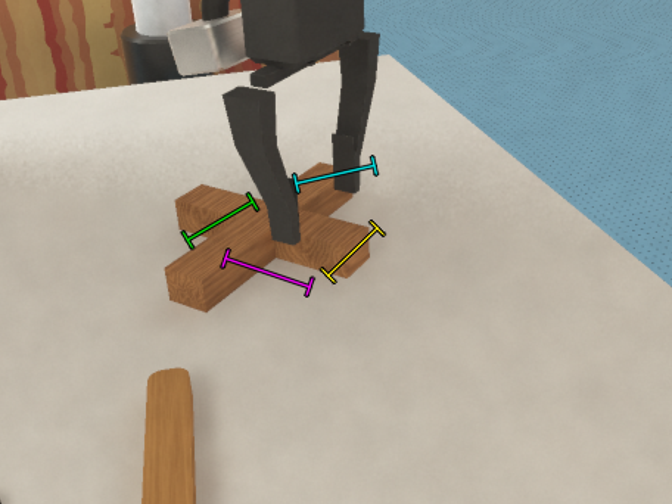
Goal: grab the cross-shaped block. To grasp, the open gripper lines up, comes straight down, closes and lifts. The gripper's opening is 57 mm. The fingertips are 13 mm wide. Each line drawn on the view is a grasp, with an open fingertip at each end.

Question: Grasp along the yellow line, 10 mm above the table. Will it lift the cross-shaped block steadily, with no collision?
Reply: Yes.
